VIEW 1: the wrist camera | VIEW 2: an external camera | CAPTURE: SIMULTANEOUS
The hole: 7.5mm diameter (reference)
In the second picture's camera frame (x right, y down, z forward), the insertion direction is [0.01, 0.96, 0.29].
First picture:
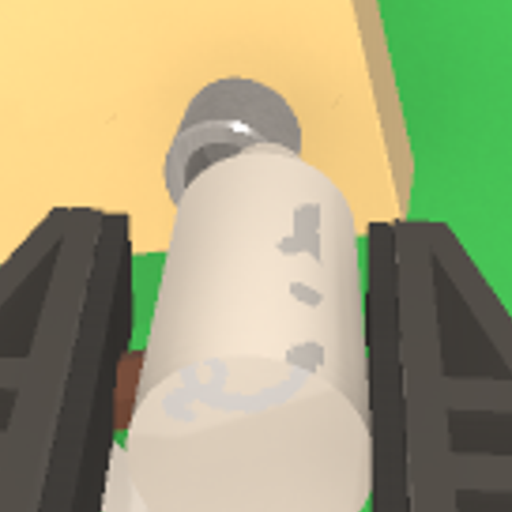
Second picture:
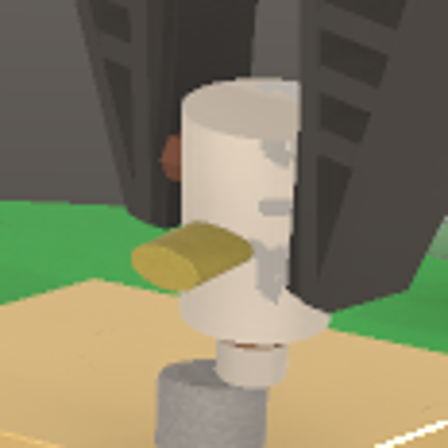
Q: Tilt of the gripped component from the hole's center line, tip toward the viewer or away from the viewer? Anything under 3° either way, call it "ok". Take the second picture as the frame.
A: away

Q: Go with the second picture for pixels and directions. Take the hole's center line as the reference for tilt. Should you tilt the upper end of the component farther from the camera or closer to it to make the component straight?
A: farther

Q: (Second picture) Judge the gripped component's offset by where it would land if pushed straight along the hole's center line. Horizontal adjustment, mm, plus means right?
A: -3.8 mm

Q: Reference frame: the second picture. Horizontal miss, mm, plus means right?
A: 3.8 mm

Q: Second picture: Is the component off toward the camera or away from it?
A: toward

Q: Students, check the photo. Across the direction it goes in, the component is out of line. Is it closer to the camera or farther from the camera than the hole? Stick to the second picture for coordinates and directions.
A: Closer

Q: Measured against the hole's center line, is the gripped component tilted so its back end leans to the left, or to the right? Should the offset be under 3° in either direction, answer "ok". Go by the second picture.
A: ok
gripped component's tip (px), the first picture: (268, 176)
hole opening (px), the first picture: (224, 181)
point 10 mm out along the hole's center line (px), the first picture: (199, 252)
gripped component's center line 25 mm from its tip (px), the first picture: (252, 412)
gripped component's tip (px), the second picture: (250, 373)
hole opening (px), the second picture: (213, 373)
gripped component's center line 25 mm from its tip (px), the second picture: (266, 145)
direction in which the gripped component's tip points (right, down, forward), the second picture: [0.01, 0.89, 0.45]
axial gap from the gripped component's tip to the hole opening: 0.7 mm
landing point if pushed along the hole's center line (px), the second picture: (250, 380)
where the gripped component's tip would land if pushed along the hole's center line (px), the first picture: (269, 172)

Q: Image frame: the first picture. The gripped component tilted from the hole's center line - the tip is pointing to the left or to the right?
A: left
